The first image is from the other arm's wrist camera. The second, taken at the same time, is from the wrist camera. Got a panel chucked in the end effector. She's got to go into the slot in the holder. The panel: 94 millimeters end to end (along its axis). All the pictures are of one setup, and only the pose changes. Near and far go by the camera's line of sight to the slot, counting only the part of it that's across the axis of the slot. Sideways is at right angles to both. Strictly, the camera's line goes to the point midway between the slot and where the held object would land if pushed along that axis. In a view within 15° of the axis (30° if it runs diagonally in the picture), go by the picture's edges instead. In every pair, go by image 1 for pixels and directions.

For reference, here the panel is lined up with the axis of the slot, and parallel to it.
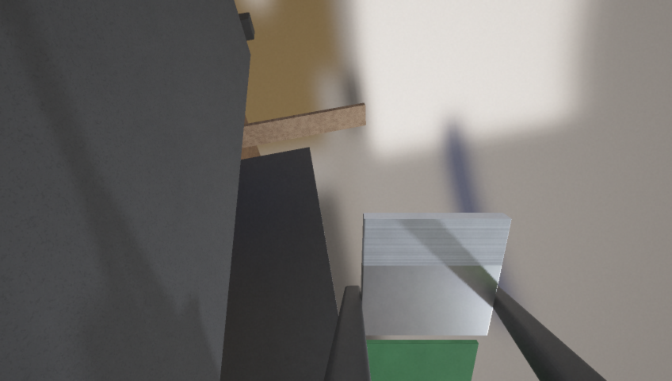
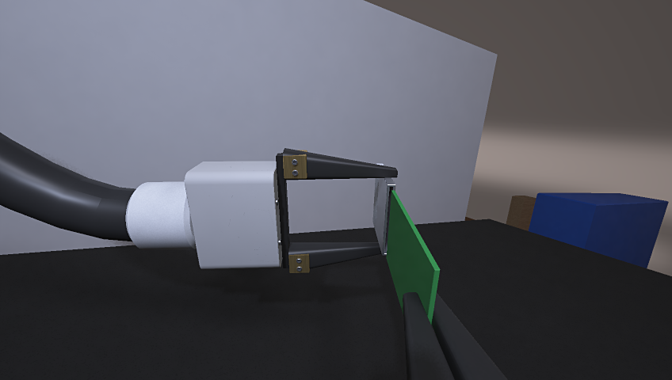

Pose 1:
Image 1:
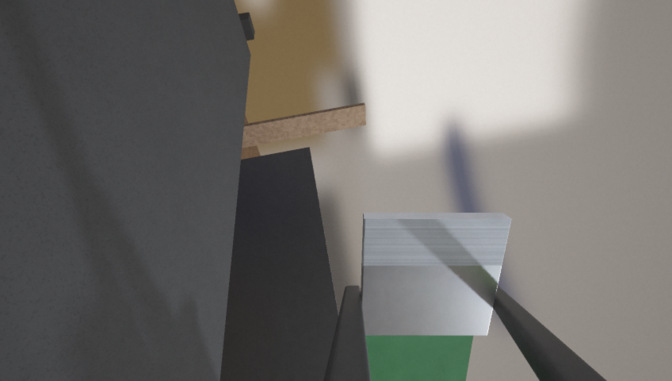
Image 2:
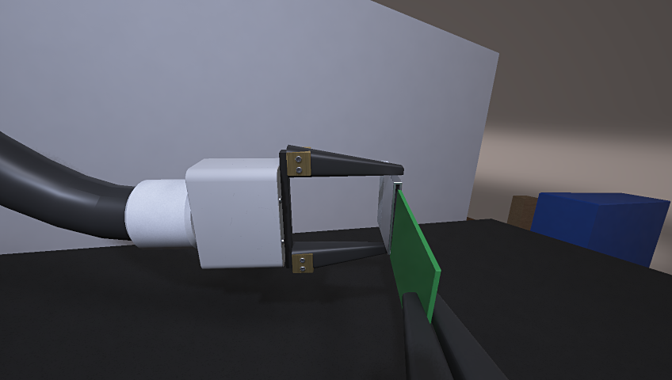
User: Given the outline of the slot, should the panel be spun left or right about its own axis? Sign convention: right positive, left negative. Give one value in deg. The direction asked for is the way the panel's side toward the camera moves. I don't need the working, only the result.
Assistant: -1.6

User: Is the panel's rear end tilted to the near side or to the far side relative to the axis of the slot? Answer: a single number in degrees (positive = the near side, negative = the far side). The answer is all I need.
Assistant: 2.4

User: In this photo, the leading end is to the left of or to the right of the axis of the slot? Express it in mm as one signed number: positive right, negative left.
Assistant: -3
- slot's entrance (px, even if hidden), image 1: (422,330)
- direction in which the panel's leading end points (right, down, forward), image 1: [0.01, -0.96, -0.27]

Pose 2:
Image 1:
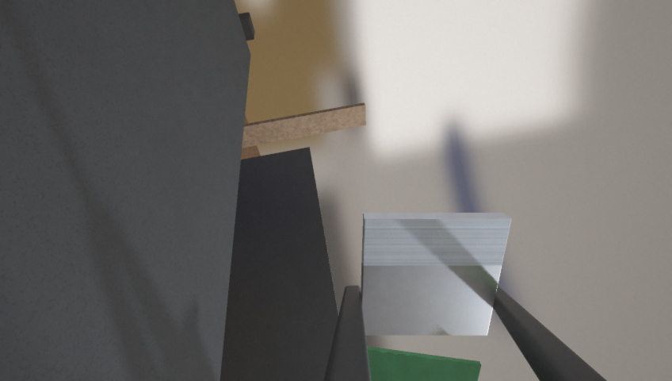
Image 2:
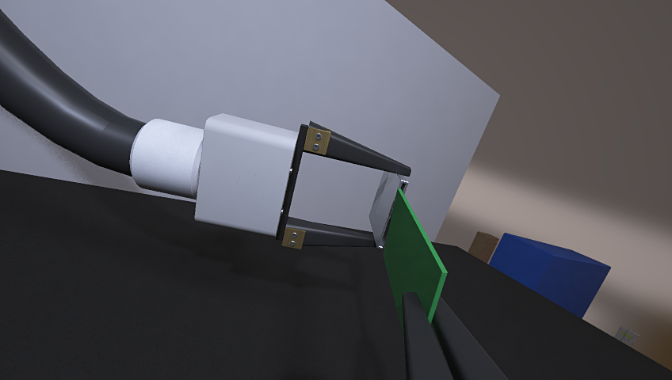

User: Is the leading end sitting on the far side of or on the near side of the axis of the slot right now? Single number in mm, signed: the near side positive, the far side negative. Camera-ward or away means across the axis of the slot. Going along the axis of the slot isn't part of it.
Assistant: 3

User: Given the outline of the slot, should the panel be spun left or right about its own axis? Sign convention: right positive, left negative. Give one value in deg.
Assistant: 7.8

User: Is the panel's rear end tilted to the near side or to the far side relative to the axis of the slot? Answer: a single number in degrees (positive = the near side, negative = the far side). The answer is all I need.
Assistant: 0.7

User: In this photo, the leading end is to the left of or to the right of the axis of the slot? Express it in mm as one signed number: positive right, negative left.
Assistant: 1
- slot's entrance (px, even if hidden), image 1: (422,330)
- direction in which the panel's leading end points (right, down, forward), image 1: [0.03, -0.95, -0.31]

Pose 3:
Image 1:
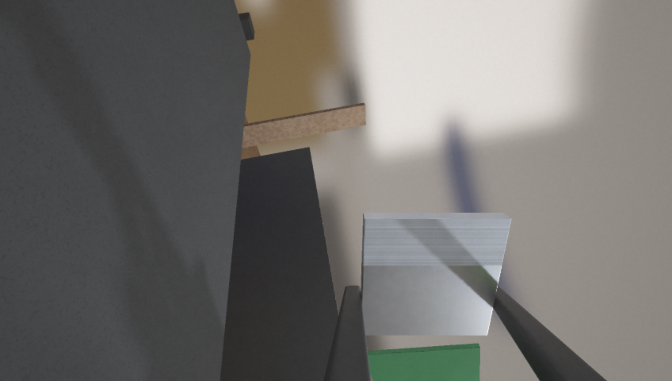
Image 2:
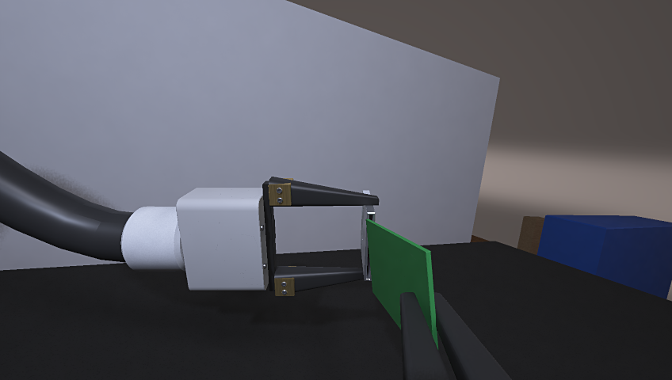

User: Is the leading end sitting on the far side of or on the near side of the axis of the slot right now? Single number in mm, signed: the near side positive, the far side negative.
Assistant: 0

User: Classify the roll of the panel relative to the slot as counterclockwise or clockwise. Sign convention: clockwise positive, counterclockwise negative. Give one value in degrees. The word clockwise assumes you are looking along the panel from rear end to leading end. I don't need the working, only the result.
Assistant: -5.4

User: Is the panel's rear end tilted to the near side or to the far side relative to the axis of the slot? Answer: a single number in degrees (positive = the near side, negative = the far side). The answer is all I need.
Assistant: -16.0
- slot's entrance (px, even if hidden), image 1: (422,330)
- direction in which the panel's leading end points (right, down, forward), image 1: [-0.24, -0.84, -0.49]

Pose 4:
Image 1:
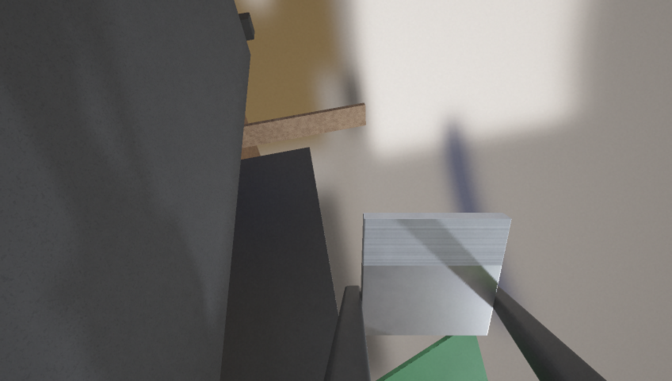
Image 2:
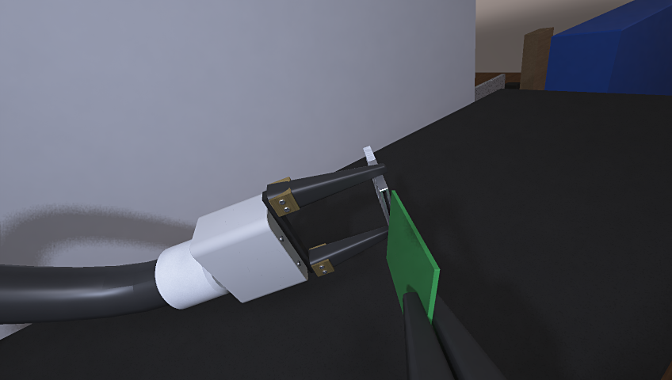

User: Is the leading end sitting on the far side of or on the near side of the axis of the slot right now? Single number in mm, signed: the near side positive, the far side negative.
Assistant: 2

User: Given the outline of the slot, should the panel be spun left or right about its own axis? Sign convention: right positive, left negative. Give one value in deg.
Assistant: -19.6

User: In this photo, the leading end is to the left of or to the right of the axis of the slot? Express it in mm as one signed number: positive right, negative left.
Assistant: 3
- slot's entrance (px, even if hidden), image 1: (422,330)
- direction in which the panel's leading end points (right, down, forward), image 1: [-0.34, -0.90, -0.29]
